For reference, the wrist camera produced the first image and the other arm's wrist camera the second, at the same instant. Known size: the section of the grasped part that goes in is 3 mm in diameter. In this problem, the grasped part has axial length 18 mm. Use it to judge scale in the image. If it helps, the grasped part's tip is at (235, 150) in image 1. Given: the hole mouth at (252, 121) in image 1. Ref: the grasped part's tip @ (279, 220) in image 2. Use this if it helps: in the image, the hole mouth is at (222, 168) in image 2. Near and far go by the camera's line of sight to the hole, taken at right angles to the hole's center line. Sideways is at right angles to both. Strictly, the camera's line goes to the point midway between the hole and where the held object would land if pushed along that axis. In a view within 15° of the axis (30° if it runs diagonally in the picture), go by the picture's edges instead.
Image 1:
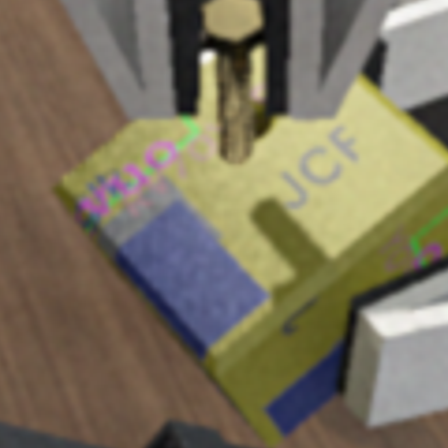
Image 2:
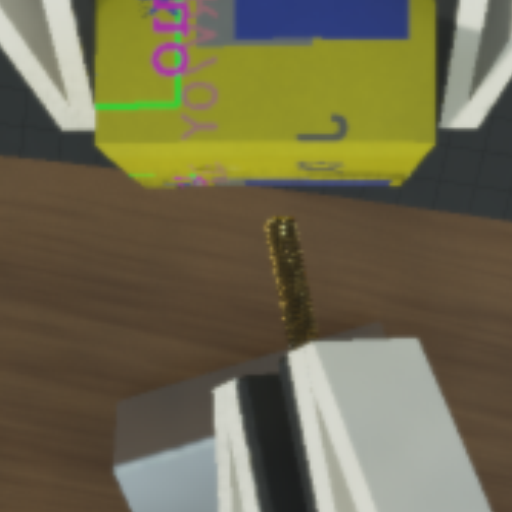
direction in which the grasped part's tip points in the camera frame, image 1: [-0.02, 0.39, 0.92]
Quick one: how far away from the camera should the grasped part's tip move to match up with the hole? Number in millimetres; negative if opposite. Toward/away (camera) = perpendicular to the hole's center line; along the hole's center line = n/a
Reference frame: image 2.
-3
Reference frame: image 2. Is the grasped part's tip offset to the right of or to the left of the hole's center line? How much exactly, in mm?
5 mm right
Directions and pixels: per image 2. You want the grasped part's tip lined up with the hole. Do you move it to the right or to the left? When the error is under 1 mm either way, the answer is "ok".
left
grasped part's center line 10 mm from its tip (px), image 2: (300, 326)
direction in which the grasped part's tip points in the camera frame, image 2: [-0.20, -0.97, 0.15]
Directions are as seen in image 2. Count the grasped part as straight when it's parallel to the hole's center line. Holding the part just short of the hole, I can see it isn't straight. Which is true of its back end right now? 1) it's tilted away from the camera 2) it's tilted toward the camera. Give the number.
2
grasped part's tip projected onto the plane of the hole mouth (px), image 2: (279, 172)
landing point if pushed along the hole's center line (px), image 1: (251, 178)
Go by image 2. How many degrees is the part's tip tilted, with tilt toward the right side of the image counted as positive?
-11°
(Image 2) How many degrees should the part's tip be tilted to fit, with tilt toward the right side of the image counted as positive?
11°
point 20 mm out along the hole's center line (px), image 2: (222, 395)
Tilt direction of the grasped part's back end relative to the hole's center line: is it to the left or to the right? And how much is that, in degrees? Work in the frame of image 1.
15° right
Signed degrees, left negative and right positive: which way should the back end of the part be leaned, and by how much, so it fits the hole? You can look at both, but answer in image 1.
-15°
